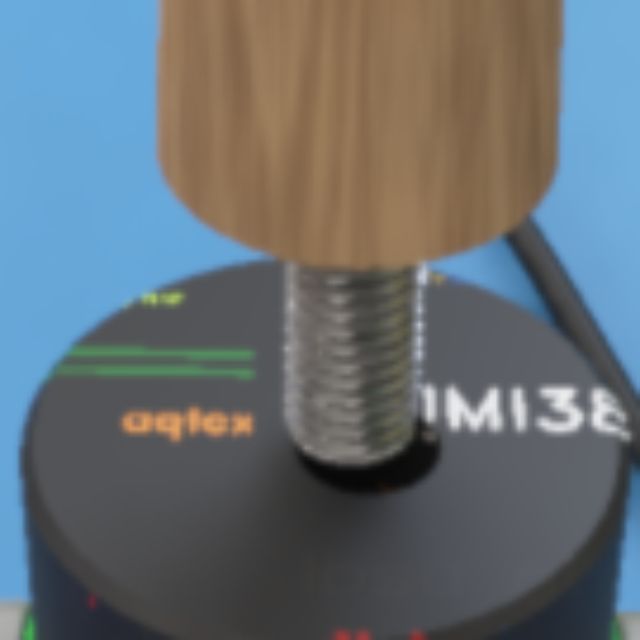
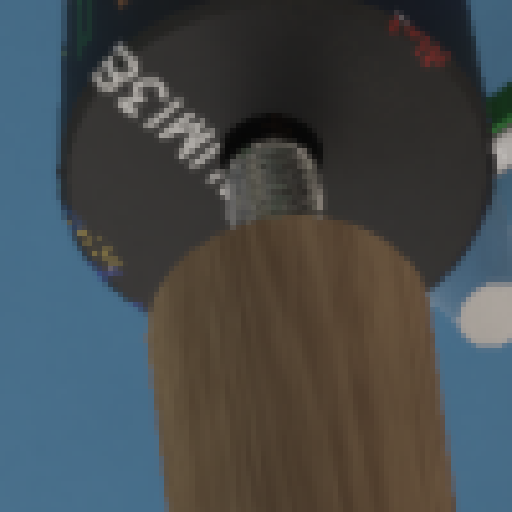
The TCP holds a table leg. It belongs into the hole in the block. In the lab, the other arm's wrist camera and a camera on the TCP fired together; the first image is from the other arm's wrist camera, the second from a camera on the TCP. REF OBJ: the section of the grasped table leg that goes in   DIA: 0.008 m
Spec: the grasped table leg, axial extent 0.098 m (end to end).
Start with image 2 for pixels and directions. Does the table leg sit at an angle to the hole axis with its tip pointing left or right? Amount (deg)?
left, 2 degrees
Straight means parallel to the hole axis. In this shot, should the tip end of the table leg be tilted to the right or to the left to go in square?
It should be tilted to the right.
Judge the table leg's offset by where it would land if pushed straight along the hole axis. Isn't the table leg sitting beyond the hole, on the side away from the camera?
Yes
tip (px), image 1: (351, 422)
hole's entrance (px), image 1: (368, 445)
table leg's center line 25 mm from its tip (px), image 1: (359, 80)
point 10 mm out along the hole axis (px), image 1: (372, 314)
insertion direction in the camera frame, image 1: [-0.01, 0.82, 0.57]
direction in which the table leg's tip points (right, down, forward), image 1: [-0.01, 0.80, 0.60]
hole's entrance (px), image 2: (270, 156)
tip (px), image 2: (271, 177)
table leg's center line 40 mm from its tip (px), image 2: (310, 497)
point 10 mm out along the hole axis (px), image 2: (275, 229)
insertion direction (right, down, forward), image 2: [-0.07, -0.62, 0.78]
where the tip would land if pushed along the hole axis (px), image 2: (271, 170)
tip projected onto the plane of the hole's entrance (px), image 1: (350, 435)
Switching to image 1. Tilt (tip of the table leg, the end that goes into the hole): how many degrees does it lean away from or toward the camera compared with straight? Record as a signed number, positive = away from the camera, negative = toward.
2°
